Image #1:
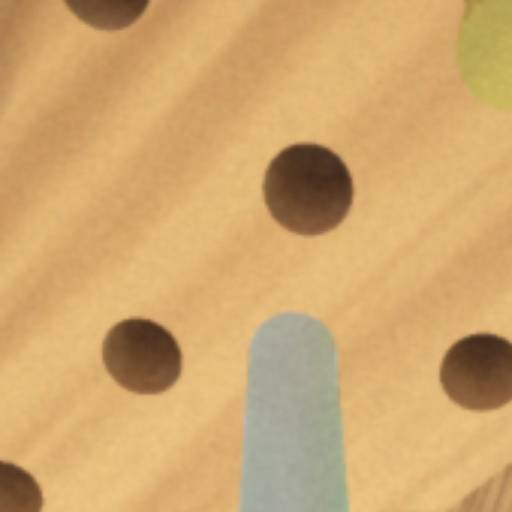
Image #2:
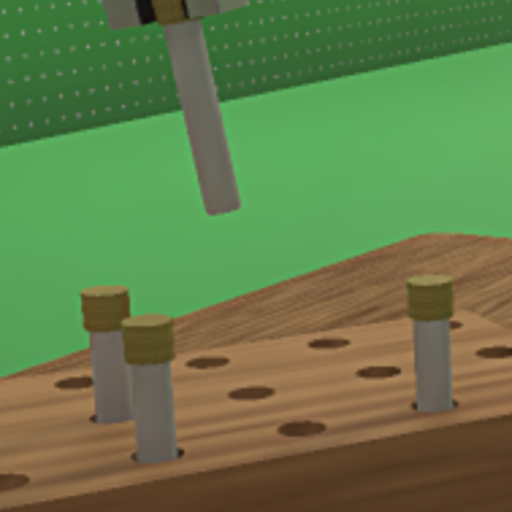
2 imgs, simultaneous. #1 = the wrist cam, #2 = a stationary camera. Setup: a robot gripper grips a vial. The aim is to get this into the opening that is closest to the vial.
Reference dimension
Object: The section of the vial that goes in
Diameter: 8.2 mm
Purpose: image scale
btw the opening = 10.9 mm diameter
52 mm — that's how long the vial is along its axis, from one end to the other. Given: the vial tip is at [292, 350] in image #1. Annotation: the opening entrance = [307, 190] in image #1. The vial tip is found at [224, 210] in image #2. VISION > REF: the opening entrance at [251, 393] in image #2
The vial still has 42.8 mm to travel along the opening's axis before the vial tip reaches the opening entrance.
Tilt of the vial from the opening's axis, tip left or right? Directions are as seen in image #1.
left
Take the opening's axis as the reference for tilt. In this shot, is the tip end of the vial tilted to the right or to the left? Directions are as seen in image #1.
It's tilted to the left.
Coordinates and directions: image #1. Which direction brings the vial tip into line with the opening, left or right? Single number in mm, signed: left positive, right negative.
3.9
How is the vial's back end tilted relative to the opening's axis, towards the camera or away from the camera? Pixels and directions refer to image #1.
towards
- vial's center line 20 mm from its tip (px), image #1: [293, 446]
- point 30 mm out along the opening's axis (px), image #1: [270, 290]
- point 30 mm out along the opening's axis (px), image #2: [243, 266]
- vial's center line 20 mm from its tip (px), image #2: [204, 124]
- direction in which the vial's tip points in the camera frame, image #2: [0.17, 0.96, 0.24]
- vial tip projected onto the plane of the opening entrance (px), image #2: [236, 392]
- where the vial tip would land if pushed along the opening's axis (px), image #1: [341, 194]
